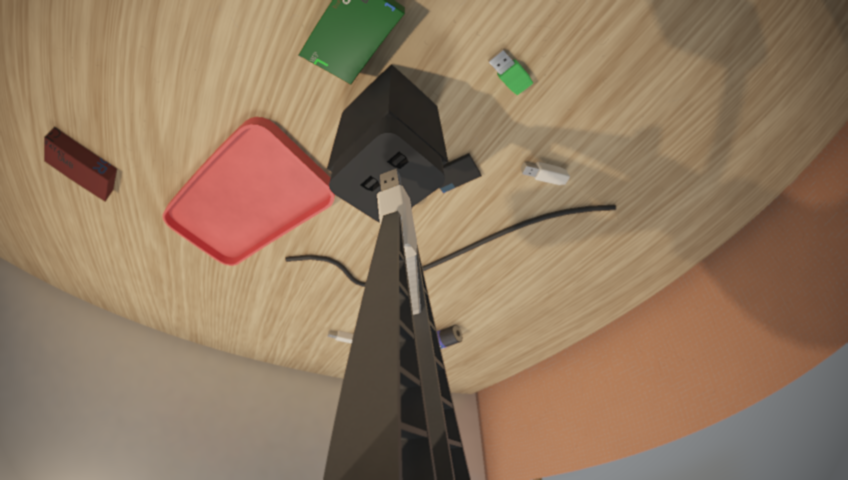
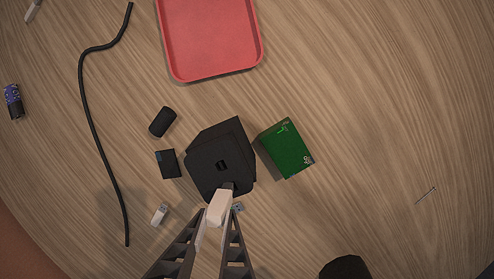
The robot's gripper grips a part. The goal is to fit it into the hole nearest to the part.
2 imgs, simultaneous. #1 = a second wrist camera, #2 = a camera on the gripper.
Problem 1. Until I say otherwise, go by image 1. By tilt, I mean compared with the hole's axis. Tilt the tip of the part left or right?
Right

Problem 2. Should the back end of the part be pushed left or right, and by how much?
Left, 6°

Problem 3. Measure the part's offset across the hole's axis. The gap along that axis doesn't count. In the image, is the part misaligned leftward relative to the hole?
Yes

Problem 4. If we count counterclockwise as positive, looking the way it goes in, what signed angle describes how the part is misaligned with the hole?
-23°

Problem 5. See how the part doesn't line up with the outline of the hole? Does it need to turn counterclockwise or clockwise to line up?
counterclockwise

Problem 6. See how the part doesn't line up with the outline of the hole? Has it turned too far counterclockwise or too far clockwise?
clockwise

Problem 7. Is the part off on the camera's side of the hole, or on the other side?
the other side

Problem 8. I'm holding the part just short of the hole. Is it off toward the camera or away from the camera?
It's off away from the camera.

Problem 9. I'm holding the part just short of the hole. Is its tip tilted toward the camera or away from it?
Toward the camera.

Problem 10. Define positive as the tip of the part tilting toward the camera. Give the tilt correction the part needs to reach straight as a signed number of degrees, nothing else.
-6

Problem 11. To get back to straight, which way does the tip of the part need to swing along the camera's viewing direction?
Away from the camera
